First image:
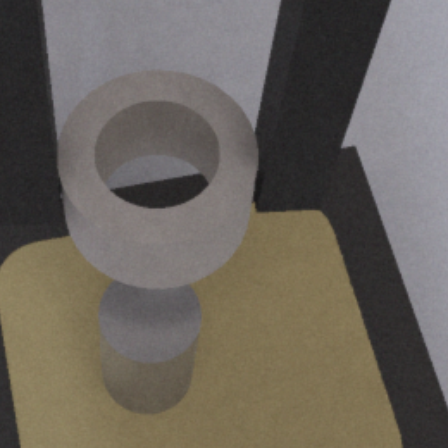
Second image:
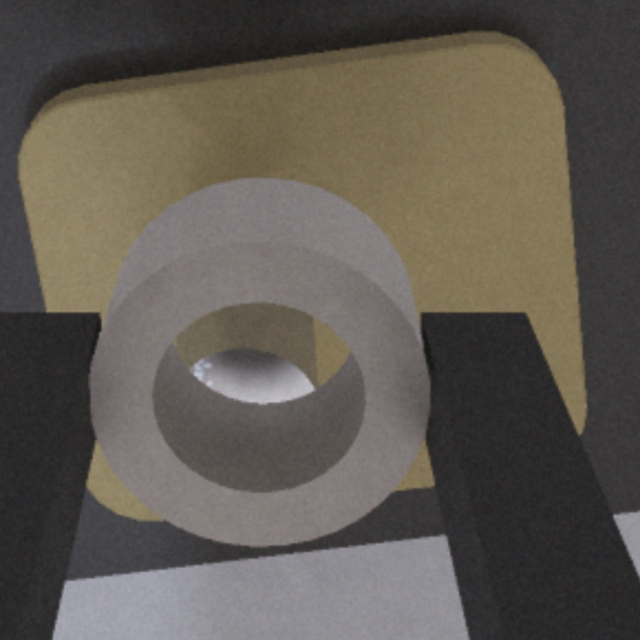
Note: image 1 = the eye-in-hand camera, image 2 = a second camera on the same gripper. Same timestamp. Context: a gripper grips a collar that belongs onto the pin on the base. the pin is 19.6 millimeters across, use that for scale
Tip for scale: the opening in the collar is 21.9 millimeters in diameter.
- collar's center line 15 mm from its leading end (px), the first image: [156, 165]
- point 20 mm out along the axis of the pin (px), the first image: [152, 270]
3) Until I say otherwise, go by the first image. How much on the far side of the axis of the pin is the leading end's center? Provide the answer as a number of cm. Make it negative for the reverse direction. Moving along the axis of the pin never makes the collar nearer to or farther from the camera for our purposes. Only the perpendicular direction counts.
1.85
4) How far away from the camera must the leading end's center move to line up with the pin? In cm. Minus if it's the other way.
-1.85
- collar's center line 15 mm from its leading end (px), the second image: [260, 380]
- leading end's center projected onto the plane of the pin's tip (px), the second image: [263, 285]
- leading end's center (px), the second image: [263, 319]
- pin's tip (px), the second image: [243, 418]
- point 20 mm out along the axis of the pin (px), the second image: [241, 506]
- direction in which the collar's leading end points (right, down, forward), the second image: [0.02, -0.31, 0.95]
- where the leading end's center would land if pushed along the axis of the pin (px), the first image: [155, 227]
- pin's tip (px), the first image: [149, 313]
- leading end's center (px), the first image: [156, 204]
